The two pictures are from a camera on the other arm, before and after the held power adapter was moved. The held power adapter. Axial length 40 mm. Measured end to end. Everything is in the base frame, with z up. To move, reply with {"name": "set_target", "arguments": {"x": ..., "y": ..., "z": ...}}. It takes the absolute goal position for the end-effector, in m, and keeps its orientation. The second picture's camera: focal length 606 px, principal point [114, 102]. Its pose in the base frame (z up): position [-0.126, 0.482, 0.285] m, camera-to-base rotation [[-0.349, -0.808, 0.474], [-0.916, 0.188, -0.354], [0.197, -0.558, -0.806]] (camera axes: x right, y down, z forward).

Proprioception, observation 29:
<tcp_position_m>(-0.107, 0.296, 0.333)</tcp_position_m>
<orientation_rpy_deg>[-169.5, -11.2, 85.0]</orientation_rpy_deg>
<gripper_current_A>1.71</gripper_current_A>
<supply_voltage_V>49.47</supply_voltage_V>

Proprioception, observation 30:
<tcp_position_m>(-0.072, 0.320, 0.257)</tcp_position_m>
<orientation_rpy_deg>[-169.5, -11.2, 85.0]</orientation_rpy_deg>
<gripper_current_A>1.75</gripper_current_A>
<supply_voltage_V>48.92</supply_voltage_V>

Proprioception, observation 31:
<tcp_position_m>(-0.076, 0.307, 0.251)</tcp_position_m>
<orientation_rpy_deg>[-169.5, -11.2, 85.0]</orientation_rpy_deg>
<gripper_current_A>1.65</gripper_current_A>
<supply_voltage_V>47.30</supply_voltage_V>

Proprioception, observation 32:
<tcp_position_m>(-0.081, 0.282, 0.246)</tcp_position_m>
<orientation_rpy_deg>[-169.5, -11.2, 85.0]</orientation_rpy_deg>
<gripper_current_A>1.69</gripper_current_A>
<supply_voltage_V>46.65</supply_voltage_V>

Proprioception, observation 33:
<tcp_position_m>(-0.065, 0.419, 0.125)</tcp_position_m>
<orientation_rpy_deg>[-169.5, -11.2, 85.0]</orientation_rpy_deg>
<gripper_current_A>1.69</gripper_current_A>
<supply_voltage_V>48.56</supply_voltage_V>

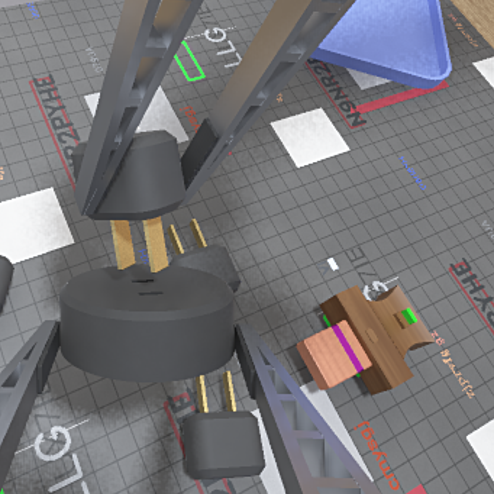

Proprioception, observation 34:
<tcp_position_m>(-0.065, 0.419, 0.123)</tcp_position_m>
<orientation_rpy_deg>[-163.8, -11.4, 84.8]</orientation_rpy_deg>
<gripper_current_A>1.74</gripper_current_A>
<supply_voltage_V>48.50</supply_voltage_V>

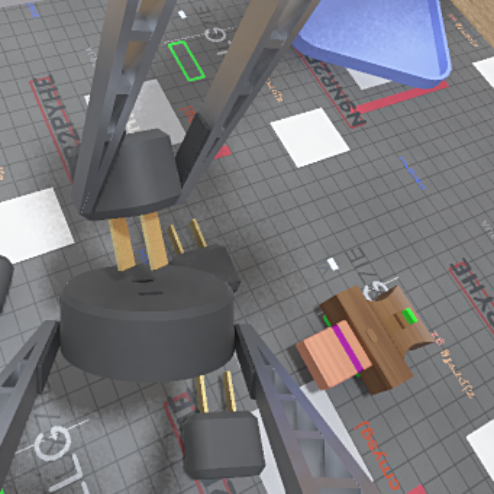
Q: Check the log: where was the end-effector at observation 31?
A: (-0.076, 0.307, 0.251)
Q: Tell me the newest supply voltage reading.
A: 48.50 V
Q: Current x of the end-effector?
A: -0.065 m
